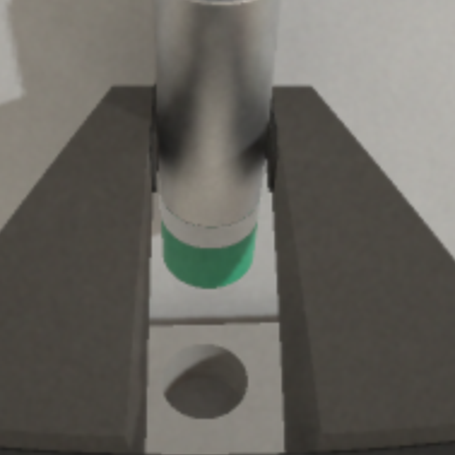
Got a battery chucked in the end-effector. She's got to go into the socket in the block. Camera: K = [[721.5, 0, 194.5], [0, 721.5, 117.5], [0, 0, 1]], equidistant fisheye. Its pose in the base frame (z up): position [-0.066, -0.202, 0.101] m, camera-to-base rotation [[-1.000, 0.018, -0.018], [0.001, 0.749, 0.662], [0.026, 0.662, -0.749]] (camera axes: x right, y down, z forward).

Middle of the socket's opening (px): (204, 380)
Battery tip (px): (208, 252)
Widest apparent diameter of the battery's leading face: 91 px
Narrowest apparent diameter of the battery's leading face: 72 px
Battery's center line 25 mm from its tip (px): (211, 166)
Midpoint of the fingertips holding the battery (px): (211, 102)
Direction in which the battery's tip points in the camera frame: [-0.01, 0.74, 0.68]
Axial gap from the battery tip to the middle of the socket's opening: 43.5 mm
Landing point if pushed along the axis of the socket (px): (205, 358)
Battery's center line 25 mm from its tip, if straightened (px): (209, 164)
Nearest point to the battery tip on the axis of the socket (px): (206, 277)
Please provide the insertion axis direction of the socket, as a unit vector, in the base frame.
[0.00, 1.00, 0.00]
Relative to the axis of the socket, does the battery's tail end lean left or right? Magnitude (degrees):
0.6 deg right
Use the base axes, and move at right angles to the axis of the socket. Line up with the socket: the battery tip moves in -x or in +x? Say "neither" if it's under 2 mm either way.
neither
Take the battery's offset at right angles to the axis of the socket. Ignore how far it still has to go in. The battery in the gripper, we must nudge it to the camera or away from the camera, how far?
To the camera, 6.2 mm.
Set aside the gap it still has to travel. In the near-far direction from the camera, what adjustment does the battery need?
Move it nearer the camera.
